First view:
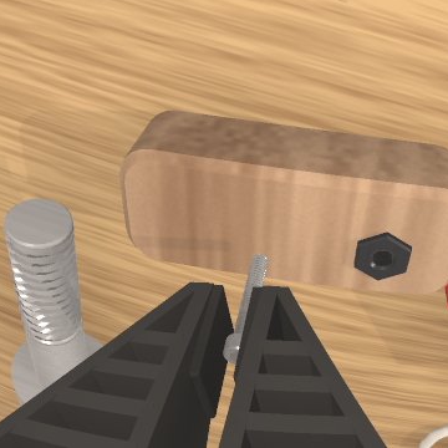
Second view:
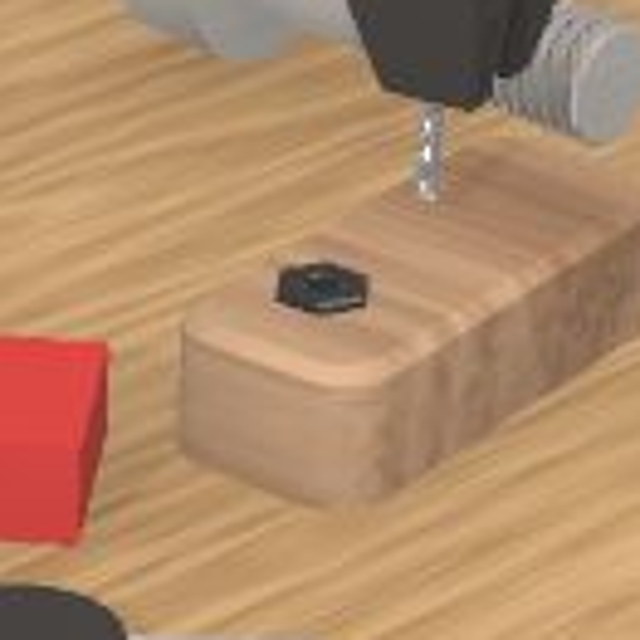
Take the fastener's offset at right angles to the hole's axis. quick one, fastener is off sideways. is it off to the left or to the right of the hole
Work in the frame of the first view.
to the left
